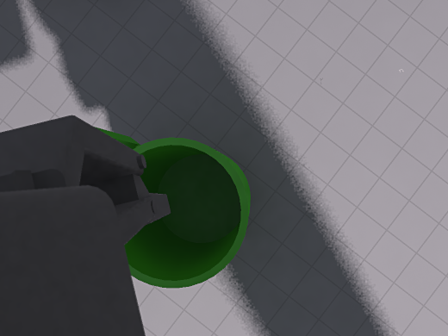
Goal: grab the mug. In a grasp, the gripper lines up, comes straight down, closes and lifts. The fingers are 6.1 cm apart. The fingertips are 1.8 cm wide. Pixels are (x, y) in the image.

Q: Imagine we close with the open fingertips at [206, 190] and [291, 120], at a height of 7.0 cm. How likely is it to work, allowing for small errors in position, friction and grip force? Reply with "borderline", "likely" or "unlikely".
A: likely
